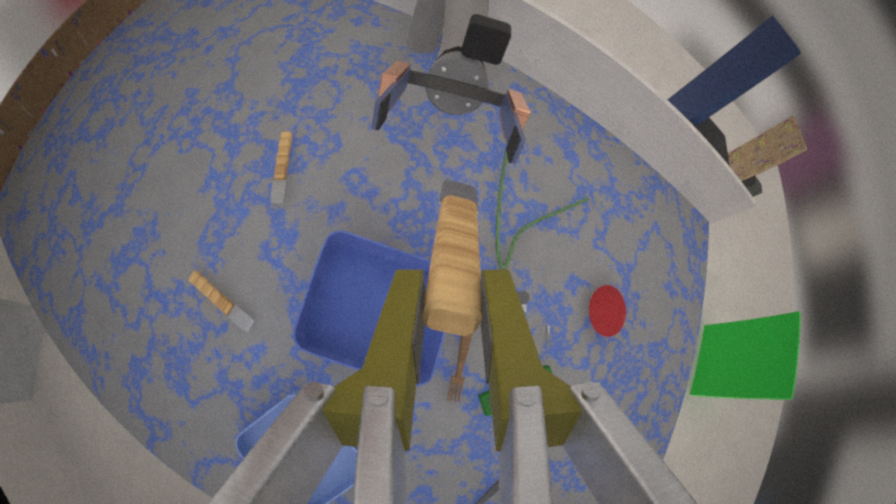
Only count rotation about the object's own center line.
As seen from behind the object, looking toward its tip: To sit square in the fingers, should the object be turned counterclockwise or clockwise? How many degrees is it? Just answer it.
15.6° counterclockwise
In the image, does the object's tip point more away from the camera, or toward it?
Away
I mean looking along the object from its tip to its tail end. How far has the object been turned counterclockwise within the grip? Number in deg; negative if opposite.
15.6
